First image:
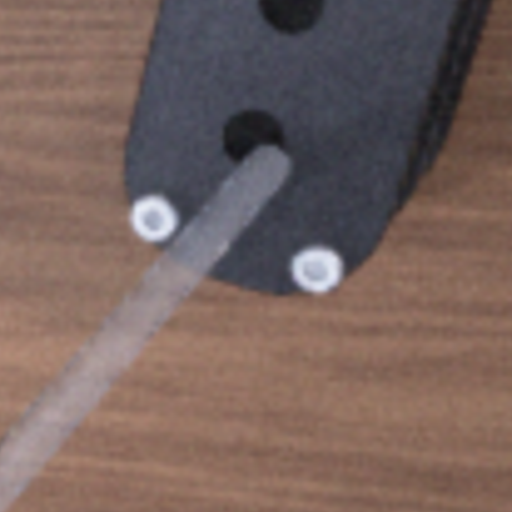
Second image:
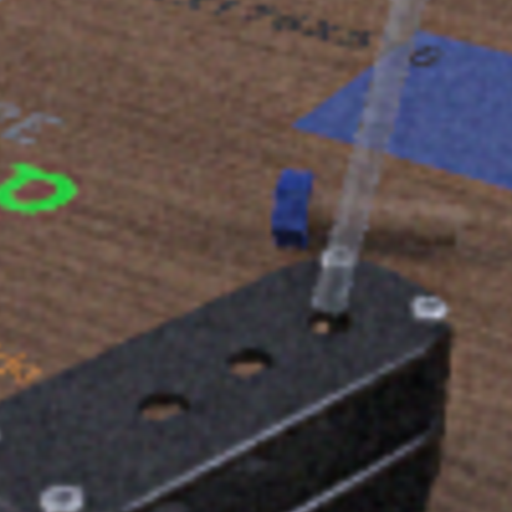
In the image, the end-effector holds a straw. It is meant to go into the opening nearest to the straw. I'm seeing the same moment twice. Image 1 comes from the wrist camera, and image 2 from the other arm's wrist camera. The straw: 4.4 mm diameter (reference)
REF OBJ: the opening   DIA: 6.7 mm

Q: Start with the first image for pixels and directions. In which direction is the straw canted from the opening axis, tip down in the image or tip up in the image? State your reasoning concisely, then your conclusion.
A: Tip at [270, 163]
50 mm back along its center line: [62, 404]
If it were straight, that would be at [125, 328]
The difference has a component of 95.0 px down in the image
At about 9.99 px/mm, that's 95.0 / 9.99 = 9.5 mm
Its back end leans asin(9.5 / 50) = 11° that way, so its tip points up in the image
Answer: Up
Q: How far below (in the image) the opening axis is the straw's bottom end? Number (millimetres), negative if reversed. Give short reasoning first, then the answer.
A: Tip at [270, 163], opening at [253, 139]
Gap along the axis ≈ 0.6 mm
Pushed straight in, it lands at [272, 161]
Its miss has a component of 18.5 px down in the image
Scale that way ≈ 8.89 px/mm
Offset = 18.5 / 8.89 = 2.1 mm
Answer: +2.1
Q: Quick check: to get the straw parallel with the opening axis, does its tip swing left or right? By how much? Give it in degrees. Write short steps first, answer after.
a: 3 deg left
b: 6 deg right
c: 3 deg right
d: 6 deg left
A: Tip at [270, 163]
50 mm back along its center line: [62, 404]
If it were straight, that would be at [125, 328]
The difference has a component of 56.7 px left
At about 10.91 px/mm, that's 56.7 / 10.91 = 5.2 mm
Its back end leans asin(5.2 / 50) = 6° that way, so its tip points right
Answer: d
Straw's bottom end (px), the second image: [328, 305]
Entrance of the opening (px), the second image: [331, 321]
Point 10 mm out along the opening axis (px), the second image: [333, 260]
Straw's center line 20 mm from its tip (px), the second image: [361, 180]
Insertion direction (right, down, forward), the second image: [0.00, 0.84, 0.54]
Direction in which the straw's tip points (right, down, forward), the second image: [-0.20, 0.86, 0.46]
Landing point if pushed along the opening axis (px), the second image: [327, 309]
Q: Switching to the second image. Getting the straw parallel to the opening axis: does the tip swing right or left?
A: Right
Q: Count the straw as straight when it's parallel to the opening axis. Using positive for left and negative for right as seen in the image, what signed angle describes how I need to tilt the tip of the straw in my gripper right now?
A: -11°
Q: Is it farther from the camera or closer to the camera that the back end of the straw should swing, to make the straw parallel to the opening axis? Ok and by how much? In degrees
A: 5 deg closer
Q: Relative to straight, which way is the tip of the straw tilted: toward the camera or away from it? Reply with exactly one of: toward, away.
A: toward
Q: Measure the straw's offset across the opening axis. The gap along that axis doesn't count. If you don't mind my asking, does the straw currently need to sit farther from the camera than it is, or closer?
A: closer
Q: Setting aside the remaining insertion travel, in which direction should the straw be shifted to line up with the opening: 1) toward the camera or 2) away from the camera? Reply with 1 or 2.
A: 1
